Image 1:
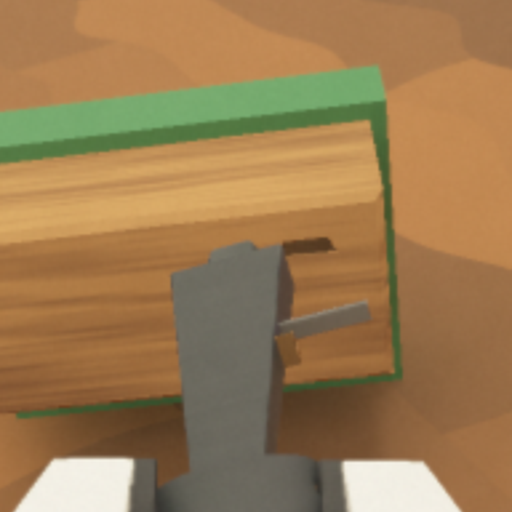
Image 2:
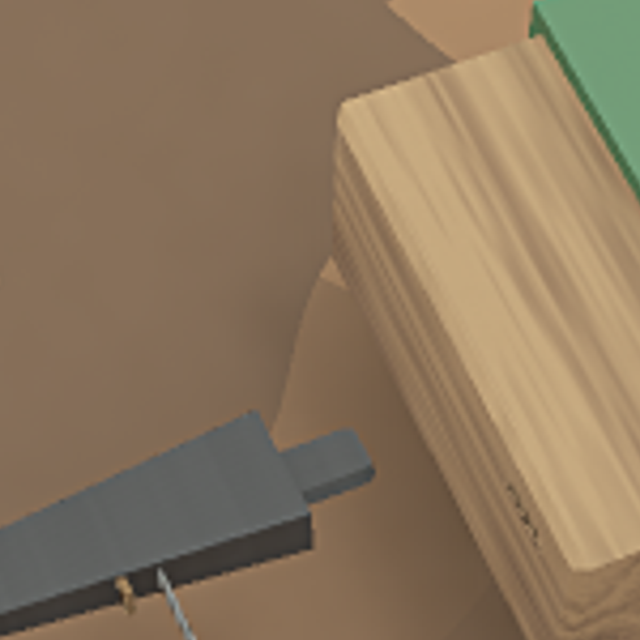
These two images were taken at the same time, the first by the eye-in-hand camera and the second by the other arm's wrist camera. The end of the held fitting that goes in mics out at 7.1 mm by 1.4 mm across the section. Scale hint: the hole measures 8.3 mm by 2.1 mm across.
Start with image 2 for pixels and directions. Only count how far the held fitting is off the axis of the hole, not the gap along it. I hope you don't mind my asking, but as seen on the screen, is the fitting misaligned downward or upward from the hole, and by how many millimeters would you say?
Upward, 11.7 mm

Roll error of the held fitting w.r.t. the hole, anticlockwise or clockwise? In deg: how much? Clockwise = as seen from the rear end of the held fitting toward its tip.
anticlockwise, 10°

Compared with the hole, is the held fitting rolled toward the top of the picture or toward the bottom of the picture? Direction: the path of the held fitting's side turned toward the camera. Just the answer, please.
up

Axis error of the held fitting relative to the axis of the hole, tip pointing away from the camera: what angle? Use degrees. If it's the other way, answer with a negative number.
0

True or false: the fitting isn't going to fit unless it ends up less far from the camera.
False
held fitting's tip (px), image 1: (232, 248)
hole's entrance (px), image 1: (306, 247)
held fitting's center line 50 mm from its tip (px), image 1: (231, 483)
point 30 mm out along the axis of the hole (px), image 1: (316, 361)
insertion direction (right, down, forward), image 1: [0.02, -0.60, 0.80]
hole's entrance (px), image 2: (524, 513)
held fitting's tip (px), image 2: (363, 449)
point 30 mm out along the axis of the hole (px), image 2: (250, 618)
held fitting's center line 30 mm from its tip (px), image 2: (79, 554)
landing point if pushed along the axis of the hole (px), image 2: (491, 401)
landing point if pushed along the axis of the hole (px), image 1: (232, 201)
